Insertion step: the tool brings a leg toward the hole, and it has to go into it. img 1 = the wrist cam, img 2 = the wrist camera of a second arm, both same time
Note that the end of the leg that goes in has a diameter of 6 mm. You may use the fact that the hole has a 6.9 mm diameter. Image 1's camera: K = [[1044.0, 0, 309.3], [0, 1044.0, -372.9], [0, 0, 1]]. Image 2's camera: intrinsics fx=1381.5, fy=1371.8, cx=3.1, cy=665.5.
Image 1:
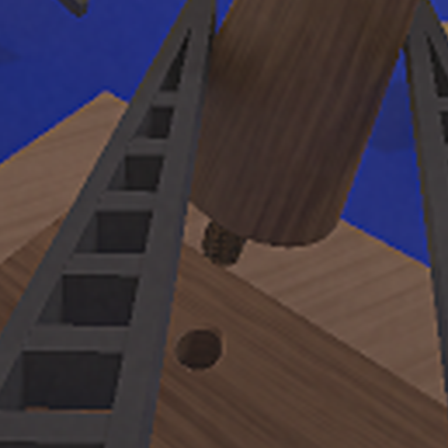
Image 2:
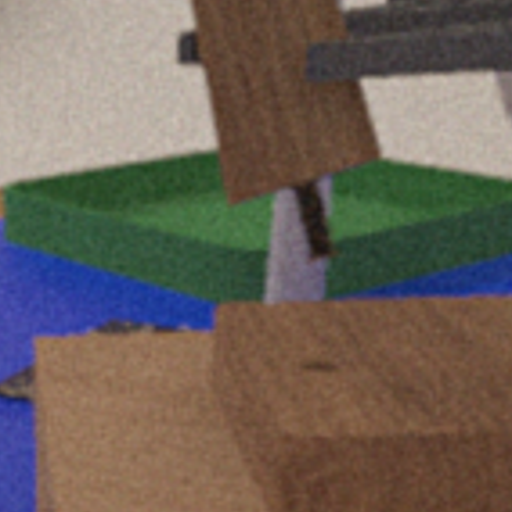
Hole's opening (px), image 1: x=198, y=346
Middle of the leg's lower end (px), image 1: x=219, y=251
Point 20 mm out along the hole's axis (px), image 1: x=198, y=229
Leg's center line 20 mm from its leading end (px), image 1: x=271, y=130
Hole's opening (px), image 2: x=320, y=364
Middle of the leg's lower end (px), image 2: x=323, y=258
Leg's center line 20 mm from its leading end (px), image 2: x=295, y=142
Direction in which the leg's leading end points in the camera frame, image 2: [0.29, 0.92, 0.24]
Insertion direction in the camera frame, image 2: [0.02, 0.87, 0.50]
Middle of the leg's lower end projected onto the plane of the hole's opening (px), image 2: x=313, y=358
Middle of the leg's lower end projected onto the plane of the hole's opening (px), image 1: x=219, y=356
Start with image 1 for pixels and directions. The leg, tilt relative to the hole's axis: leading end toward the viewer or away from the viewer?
Toward
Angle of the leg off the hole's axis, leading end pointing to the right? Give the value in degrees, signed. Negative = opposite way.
-22
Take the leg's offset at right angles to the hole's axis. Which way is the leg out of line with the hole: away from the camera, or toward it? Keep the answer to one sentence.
It is out of line toward the camera.
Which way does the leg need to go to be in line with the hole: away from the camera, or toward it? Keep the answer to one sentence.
It needs to go away from the camera.
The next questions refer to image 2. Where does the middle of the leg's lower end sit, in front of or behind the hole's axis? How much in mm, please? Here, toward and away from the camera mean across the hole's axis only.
3.4 mm behind
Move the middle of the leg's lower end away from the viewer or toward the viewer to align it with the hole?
Toward
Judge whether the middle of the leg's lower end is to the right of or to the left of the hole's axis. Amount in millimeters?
1.3 mm left
